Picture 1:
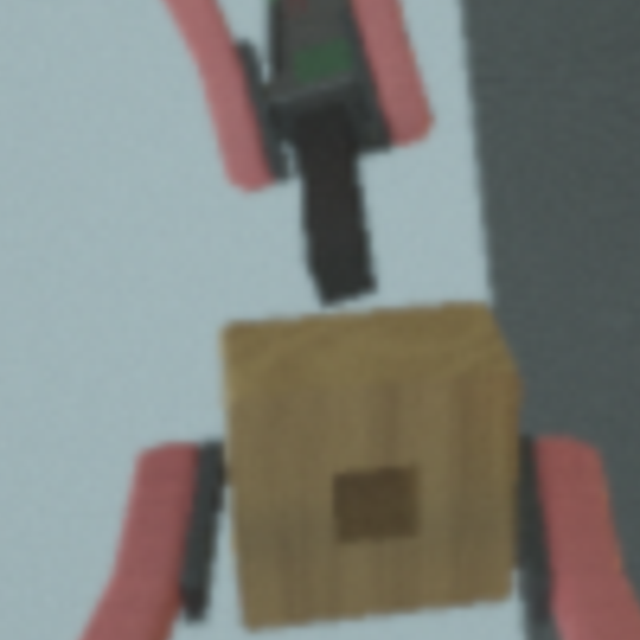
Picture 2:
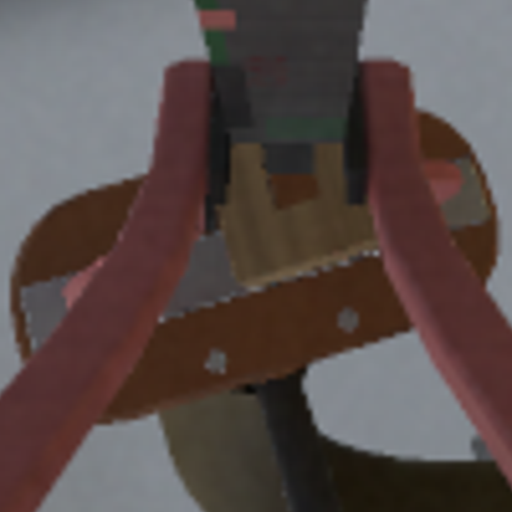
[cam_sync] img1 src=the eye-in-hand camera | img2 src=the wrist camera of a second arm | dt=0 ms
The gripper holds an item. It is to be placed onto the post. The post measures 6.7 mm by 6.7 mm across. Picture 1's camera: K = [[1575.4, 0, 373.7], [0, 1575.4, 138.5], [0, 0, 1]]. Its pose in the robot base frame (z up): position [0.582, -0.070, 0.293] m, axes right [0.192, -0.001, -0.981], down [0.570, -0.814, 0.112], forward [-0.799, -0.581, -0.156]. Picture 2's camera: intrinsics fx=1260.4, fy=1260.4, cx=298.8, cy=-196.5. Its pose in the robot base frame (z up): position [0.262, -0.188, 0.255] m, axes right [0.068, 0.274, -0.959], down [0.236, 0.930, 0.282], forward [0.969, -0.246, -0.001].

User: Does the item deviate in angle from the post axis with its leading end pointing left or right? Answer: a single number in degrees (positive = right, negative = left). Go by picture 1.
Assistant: -5
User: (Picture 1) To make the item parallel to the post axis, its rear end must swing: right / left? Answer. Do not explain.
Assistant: Left
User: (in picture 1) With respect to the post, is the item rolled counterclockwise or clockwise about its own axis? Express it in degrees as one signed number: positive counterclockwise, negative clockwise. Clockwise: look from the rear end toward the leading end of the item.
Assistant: -16
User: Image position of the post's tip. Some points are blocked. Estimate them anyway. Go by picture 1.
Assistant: [341, 277]
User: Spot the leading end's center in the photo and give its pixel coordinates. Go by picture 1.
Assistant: [356, 423]
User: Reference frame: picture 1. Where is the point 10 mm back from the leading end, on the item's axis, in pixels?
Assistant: [372, 485]
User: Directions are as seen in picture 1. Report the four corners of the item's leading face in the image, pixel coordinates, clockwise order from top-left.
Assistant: [216, 321], [488, 296], [483, 516], [230, 544]
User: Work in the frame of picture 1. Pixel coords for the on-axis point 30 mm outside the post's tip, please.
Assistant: [357, 436]
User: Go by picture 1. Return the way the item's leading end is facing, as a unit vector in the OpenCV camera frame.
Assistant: [-0.16, -0.40, 0.90]
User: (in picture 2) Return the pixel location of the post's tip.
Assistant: [289, 149]
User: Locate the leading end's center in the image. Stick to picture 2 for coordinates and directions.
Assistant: [291, 179]
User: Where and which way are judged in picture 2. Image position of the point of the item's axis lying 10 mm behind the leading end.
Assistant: [296, 188]
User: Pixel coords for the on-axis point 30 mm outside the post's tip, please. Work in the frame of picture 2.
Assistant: [291, 182]
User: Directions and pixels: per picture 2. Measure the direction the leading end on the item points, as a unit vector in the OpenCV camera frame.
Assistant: [-0.09, -0.42, -0.90]
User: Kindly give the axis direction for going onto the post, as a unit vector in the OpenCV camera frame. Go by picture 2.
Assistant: [0.00, -0.43, -0.90]
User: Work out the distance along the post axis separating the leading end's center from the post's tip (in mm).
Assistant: 27.9
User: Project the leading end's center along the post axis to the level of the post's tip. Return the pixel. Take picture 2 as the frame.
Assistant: [289, 149]
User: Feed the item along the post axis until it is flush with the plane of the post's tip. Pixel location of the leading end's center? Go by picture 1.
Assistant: [341, 277]
